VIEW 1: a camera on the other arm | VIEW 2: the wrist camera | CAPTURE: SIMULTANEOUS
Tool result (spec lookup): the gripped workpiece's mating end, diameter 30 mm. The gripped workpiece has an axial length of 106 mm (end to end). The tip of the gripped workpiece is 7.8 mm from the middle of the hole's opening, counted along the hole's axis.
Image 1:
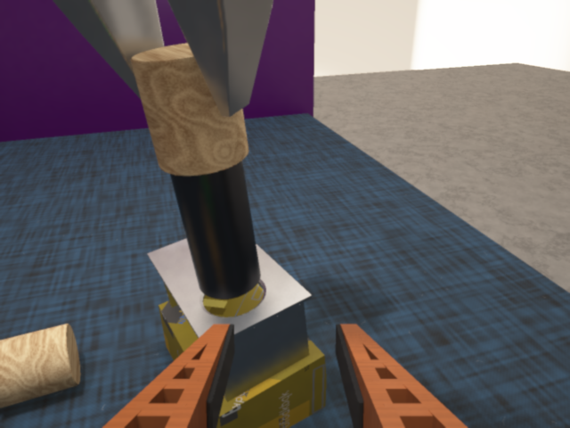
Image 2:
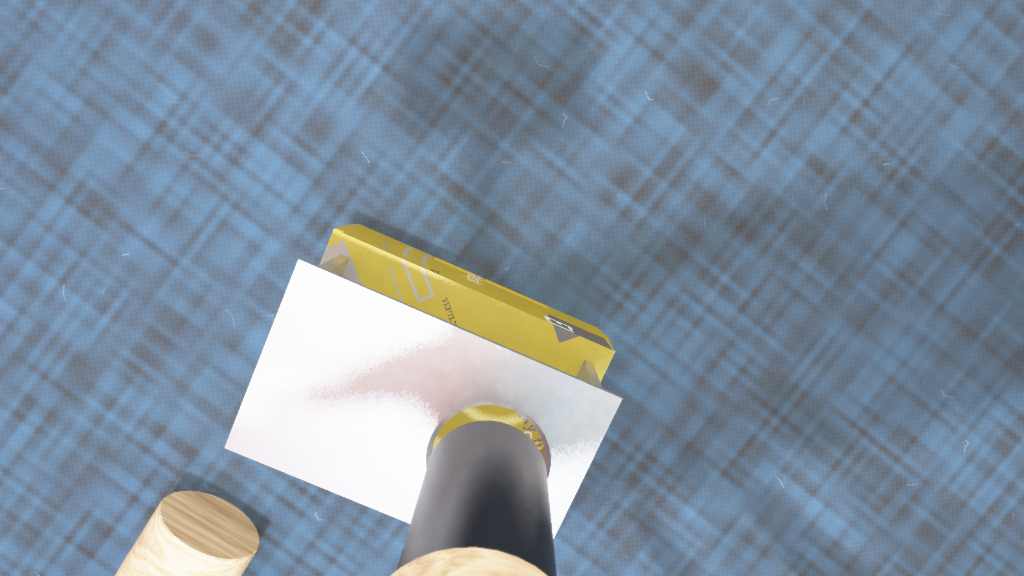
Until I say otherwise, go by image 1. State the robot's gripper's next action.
It's lined up and straight, so slide it straight in.
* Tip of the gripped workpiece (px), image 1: (230, 281)
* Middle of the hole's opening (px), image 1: (233, 293)
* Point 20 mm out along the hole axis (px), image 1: (226, 261)
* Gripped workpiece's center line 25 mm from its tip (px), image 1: (221, 238)
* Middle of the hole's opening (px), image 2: (488, 461)
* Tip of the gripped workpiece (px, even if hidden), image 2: (487, 474)
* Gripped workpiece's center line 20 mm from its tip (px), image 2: (483, 513)
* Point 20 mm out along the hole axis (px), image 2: (484, 497)
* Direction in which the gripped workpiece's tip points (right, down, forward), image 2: [0.01, -0.17, 0.99]
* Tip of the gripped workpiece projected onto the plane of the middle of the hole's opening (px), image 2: (488, 461)
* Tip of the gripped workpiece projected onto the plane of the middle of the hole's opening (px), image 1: (233, 293)
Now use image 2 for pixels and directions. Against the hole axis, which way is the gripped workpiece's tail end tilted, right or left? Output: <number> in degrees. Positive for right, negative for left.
0.0
